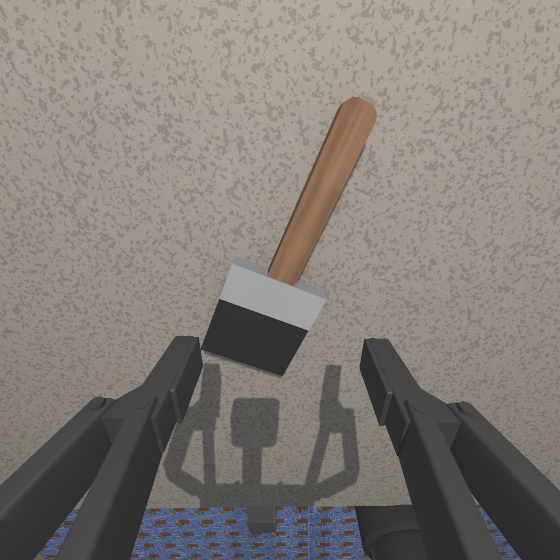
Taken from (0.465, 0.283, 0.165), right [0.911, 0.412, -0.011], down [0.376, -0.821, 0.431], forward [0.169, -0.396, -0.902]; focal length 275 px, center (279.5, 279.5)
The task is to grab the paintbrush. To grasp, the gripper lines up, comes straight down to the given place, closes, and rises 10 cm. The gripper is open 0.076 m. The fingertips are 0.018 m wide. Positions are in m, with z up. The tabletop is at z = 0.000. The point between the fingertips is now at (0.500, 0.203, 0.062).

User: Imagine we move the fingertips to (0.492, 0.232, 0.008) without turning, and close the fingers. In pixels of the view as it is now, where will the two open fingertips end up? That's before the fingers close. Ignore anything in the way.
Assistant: (226, 253) and (351, 254)

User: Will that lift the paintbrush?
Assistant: Yes
